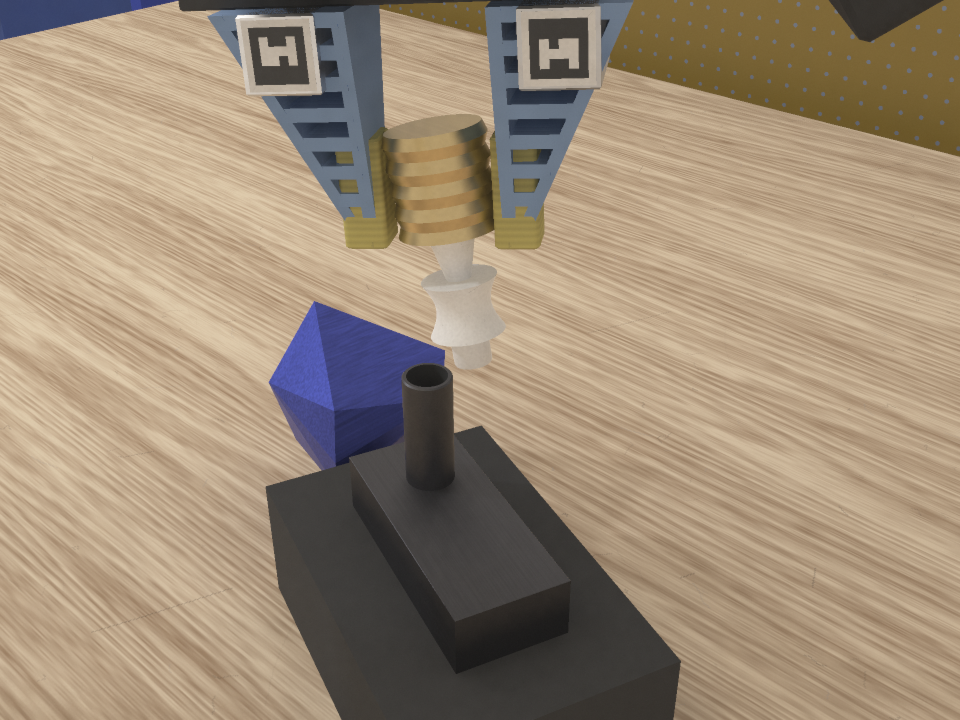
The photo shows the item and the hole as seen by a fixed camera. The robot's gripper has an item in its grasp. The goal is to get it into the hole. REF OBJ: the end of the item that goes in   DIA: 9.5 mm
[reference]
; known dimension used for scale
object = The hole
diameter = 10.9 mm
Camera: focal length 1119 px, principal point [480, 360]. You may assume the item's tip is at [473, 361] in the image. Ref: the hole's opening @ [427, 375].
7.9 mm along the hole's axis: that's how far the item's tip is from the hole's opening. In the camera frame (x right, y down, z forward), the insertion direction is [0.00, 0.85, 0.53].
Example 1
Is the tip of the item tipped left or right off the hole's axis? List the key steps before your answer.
Tip at [473, 361]
50 mm back along its center line: [439, 165]
If it were straight, that would be at [472, 173]
The difference has a component of 32.8 px left
At about 4.38 px/mm, that's 32.8 / 4.38 = 7.5 mm
Its upper end leans asin(7.5 / 50) = 9° that way, so its tip points right
Answer: right

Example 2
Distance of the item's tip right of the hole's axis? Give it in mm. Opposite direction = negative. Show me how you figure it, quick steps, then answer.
Tip at [473, 361], hole at [427, 375]
Gap along the axis ≈ 7.9 mm
Pushed straight in, it lands at [473, 388]
Its miss has a component of 46.5 px right
Scale that way ≈ 3.93 px/mm
Offset = 46.5 / 3.93 = 11.8 mm
Answer: 11.8

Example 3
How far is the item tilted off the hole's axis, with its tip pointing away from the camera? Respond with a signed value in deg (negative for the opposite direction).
-9

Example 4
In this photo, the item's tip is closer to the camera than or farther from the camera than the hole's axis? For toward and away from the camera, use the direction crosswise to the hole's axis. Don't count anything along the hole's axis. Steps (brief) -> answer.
Tip at [473, 361], hole at [427, 375]
Gap along the axis ≈ 7.9 mm
Pushed straight in, it lands at [473, 388]
Its miss has a component of 13.9 px closer to the camera
Scale that way ≈ 2.13 px/mm
Offset = 13.9 / 2.13 = 6.5 mm
Answer: closer

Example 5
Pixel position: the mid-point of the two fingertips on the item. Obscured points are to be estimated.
[445, 240]

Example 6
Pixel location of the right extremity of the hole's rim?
[448, 375]

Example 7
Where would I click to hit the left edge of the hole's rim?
[406, 376]

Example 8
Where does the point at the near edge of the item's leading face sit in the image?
[473, 369]

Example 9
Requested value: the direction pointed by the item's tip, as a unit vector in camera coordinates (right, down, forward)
[0.16, 0.91, 0.38]
